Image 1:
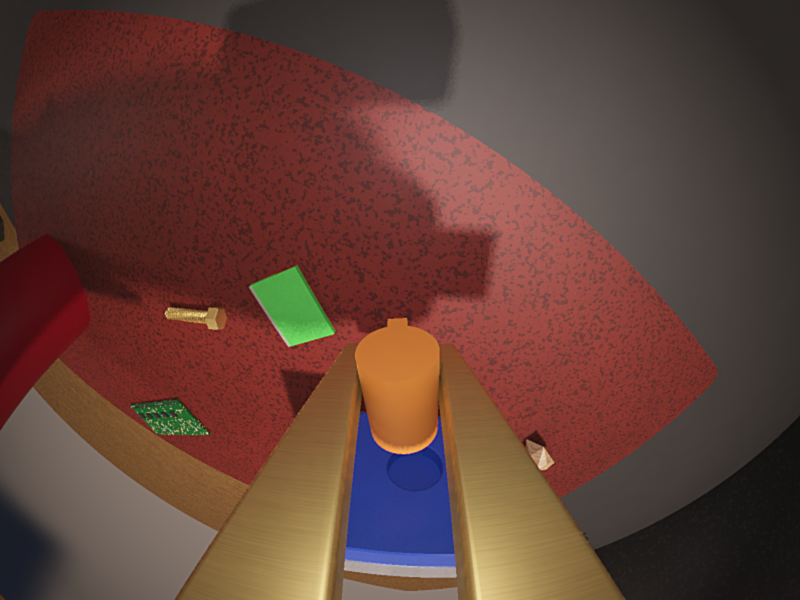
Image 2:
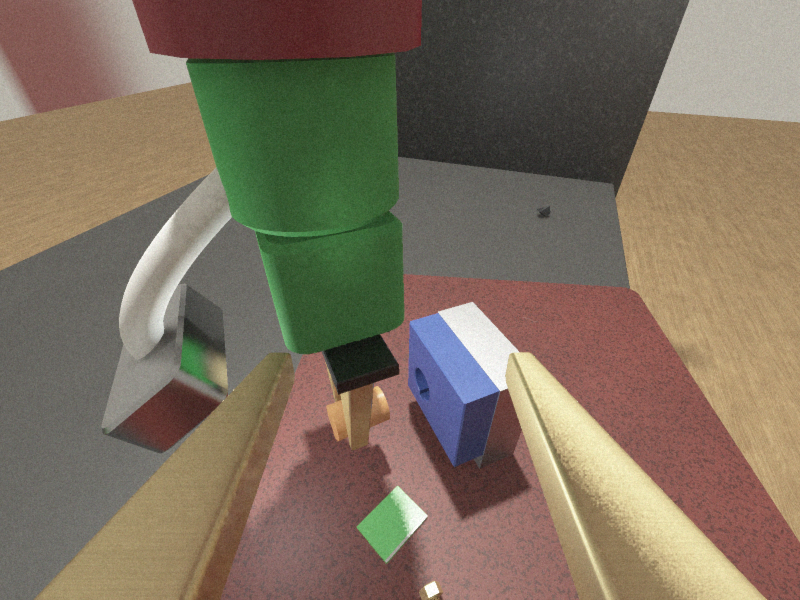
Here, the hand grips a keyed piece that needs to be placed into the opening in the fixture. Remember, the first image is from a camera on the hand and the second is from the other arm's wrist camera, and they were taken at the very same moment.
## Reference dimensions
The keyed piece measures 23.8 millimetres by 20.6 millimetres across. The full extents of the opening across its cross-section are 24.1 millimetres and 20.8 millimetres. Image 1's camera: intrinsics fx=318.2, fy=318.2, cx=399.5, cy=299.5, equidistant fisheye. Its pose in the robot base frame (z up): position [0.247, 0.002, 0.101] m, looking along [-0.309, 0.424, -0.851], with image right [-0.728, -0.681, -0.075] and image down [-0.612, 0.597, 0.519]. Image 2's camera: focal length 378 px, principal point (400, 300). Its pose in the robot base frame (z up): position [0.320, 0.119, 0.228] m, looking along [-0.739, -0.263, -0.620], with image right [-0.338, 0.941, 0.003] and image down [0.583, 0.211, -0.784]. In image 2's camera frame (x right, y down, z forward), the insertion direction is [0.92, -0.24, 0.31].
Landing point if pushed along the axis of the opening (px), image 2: (424, 387)
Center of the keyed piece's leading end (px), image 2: (382, 402)
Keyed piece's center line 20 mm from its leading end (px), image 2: (350, 415)
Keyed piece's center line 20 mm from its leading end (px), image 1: (400, 381)
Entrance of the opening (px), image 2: (421, 384)
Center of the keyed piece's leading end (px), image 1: (404, 425)

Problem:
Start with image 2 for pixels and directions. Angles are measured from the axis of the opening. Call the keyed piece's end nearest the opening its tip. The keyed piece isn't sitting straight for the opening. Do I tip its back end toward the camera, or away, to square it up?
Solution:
Away

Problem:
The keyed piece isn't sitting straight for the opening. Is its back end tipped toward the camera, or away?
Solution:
Toward

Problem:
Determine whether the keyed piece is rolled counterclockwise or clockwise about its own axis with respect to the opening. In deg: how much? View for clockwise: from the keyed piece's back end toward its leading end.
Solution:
4° counterclockwise
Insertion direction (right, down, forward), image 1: [0.00, 0.85, 0.52]
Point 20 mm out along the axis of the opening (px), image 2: (392, 394)

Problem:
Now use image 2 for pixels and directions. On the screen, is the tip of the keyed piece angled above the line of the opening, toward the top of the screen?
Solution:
Yes
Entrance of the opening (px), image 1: (415, 465)
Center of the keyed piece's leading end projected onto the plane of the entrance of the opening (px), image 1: (403, 467)

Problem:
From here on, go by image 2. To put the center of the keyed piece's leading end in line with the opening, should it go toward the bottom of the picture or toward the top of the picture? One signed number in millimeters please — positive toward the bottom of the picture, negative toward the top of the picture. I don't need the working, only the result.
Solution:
-3

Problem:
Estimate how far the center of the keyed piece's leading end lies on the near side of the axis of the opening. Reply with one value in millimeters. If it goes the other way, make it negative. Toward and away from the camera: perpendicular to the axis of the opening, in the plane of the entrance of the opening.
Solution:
3
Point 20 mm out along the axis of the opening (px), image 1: (417, 437)
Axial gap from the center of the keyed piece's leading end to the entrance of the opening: 28 mm

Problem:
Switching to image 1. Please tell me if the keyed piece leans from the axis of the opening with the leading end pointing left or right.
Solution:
Right

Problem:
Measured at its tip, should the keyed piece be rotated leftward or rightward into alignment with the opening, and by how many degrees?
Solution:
Leftward, 4°

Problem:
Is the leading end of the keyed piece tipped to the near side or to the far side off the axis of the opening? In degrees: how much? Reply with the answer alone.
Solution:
1° to the far side
